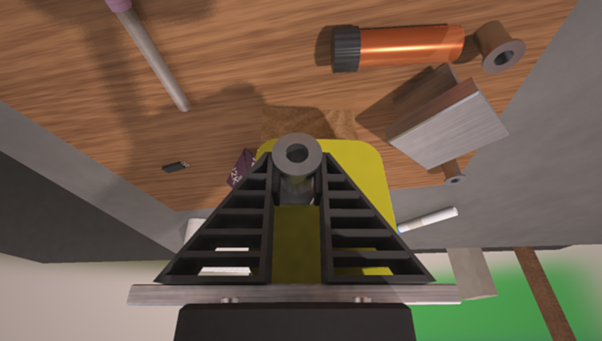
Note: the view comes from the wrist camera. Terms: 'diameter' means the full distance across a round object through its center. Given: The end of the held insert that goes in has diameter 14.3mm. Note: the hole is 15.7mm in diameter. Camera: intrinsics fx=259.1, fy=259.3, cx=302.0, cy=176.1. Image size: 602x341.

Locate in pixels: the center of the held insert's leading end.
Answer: x=297, y=179
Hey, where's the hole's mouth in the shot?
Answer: x=295, y=180
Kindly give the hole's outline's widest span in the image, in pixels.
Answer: 34
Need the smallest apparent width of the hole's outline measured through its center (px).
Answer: 29
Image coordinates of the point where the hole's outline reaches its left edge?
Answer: x=278, y=179
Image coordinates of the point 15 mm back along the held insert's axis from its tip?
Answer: x=297, y=163
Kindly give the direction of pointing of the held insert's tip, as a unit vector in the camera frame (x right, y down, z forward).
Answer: [-0.02, 0.46, 0.89]
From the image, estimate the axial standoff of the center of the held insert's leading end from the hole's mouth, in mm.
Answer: 2
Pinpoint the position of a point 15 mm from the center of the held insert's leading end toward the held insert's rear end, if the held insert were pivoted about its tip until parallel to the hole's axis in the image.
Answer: x=299, y=161
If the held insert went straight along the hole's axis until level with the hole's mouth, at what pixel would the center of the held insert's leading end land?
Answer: x=296, y=182
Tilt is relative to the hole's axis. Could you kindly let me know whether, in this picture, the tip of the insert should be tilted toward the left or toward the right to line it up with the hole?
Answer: The tip should be tilted toward the left.
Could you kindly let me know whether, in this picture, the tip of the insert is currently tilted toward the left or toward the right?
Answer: The tip is tilted toward the right.
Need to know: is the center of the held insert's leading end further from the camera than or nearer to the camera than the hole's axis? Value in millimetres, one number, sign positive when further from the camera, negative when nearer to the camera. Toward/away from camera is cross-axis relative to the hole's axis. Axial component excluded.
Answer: -1
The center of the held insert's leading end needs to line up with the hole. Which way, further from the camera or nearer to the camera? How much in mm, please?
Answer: 1 mm further
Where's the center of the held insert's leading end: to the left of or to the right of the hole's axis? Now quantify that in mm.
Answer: 1 mm right
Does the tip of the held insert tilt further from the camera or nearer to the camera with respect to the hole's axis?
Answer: Further
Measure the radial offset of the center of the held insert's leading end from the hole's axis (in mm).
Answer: 1
